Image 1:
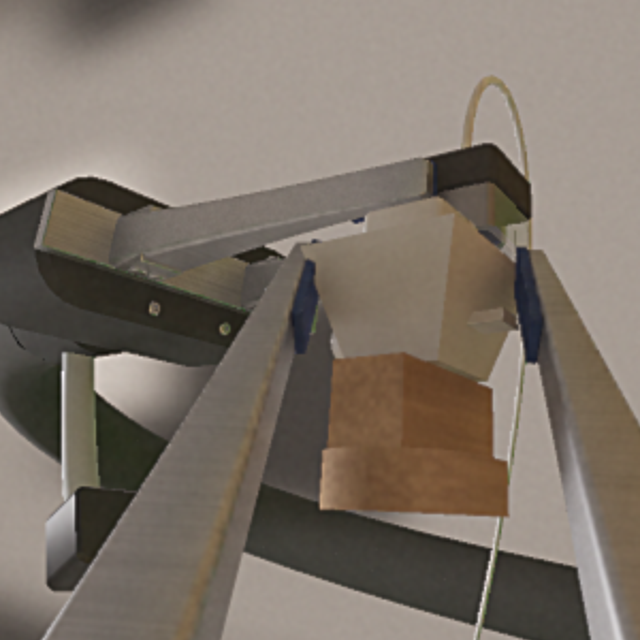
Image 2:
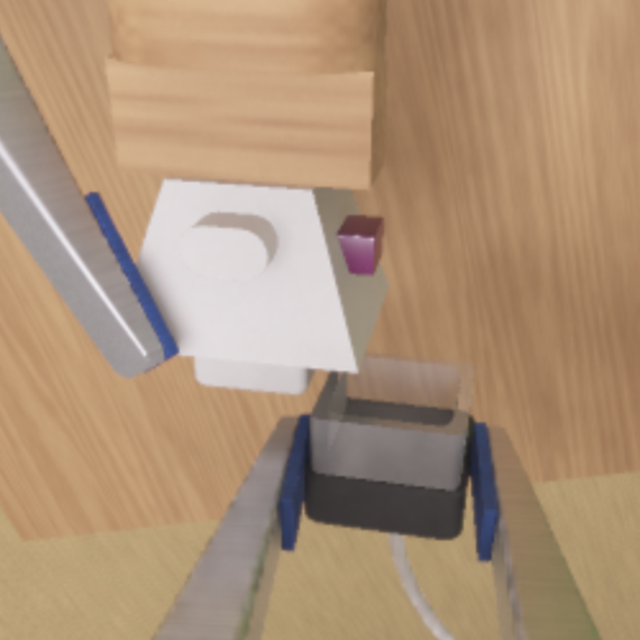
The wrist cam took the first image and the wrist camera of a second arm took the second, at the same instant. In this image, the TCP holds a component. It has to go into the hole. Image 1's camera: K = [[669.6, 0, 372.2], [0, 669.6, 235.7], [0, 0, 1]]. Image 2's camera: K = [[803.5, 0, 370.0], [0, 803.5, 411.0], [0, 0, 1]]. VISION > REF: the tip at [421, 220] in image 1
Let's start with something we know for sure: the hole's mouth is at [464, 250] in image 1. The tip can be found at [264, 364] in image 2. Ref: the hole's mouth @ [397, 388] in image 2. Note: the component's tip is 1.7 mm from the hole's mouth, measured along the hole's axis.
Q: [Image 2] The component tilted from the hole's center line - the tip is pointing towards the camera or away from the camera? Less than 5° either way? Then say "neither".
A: neither

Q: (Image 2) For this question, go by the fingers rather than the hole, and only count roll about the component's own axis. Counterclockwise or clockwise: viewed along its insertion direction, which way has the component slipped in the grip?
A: It has slipped counterclockwise in the grip.

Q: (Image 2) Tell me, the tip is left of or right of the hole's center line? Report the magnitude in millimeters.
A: Left, 26.4 mm

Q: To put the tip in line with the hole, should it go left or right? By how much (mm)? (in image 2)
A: Right, 26.4 mm

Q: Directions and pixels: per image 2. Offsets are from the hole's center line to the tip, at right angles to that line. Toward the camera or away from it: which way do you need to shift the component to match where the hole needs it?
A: Toward
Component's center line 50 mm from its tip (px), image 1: [418, 423]
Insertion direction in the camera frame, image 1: [0.05, -0.93, 0.37]
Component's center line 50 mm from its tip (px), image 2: [253, 102]
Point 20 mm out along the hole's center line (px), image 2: [402, 294]
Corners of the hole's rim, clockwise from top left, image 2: [349, 355], [462, 367], [452, 427], [325, 412]
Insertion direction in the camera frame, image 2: [-0.03, 0.85, 0.52]
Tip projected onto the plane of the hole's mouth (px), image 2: [264, 372]
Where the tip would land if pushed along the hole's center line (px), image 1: [422, 214]
